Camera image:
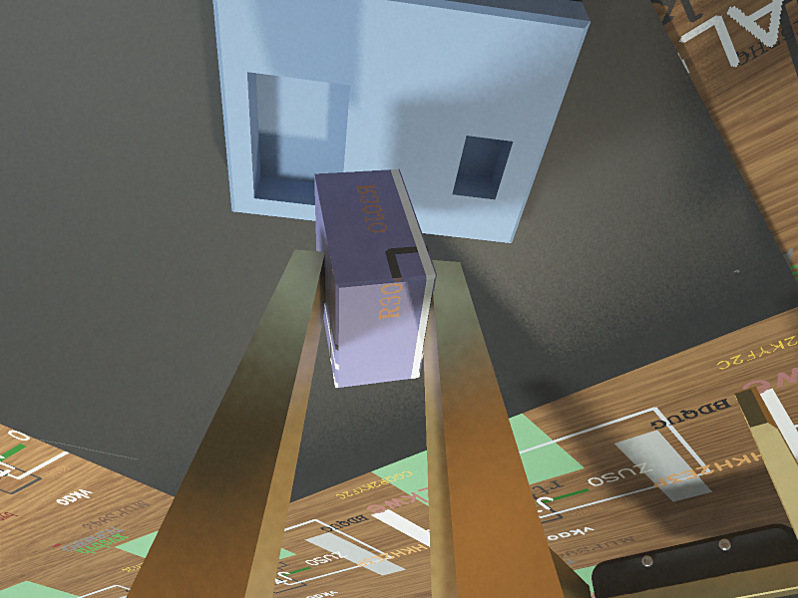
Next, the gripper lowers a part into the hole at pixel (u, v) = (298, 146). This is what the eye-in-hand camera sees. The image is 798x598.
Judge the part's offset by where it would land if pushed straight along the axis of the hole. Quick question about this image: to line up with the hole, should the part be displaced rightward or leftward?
It should be displaced leftward.
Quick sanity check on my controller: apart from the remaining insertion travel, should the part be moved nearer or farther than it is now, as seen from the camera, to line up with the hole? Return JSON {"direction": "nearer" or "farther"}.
{"direction": "nearer"}
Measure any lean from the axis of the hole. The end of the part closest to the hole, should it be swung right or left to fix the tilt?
It should be swung right.
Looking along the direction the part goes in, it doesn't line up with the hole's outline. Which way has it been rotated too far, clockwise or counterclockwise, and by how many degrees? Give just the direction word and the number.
counterclockwise 3
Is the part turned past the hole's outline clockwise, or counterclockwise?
counterclockwise
